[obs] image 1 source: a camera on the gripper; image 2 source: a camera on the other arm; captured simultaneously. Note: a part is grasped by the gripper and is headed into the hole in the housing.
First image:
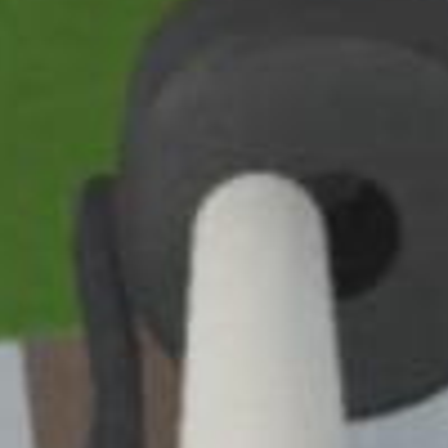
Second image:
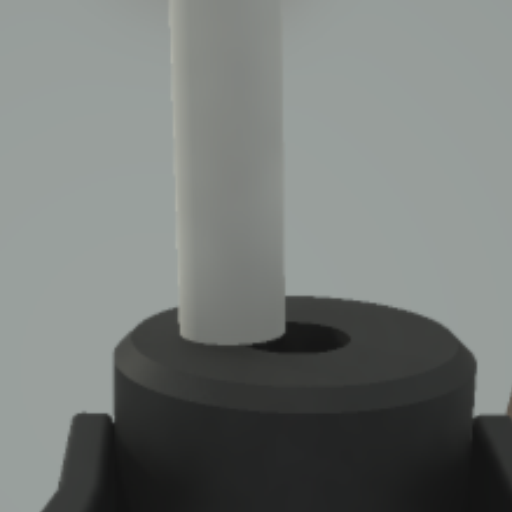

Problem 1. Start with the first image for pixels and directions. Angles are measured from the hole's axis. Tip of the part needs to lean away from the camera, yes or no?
No

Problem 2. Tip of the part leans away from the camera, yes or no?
Yes

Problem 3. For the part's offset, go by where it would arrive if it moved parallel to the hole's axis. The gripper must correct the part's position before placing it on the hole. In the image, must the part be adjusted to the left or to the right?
To the right

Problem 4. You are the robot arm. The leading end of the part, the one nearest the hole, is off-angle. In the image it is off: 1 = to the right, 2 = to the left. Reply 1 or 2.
1

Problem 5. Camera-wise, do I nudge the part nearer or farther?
farther

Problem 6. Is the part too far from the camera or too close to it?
Too close to the camera, by 1.3 mm.
